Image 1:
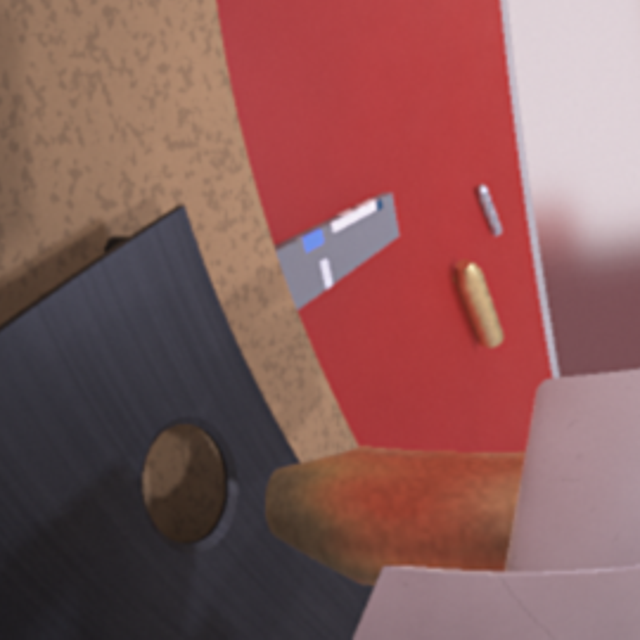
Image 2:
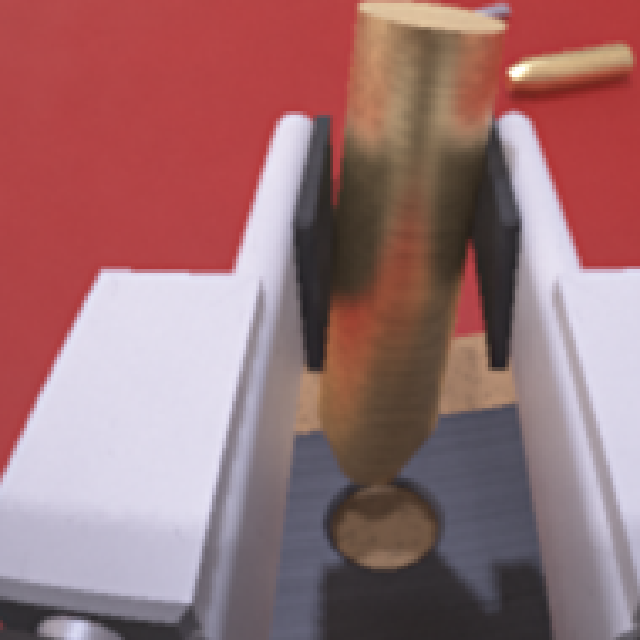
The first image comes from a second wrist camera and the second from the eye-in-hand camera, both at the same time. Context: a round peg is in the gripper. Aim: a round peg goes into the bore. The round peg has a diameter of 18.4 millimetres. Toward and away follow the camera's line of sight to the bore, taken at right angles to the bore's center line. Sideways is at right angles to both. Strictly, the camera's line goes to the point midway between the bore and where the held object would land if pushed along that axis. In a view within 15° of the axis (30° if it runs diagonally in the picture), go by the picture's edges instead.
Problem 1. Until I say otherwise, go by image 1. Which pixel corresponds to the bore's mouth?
[193, 486]
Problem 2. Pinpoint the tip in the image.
[280, 503]
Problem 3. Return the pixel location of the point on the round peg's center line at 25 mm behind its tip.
[477, 522]
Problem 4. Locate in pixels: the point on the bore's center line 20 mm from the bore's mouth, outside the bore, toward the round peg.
[307, 514]
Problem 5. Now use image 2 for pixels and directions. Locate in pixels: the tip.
[369, 466]
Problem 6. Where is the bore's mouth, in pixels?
[384, 521]
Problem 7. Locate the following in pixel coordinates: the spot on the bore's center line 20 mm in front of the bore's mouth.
[381, 450]
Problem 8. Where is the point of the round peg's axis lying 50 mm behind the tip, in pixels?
[410, 175]
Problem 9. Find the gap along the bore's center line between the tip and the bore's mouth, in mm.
17.1 mm
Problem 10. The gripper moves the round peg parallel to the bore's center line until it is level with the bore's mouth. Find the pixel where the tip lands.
[372, 525]
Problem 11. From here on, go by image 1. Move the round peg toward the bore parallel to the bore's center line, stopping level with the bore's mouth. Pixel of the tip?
[184, 478]
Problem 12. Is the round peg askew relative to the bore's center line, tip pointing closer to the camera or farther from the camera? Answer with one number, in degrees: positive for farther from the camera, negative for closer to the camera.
-12
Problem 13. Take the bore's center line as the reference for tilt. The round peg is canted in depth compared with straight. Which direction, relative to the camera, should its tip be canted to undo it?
Away from the camera
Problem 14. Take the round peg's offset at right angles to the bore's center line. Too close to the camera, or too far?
Too close.
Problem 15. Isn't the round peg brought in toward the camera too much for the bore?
Yes
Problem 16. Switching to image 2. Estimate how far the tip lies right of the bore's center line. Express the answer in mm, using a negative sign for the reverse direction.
-2.1
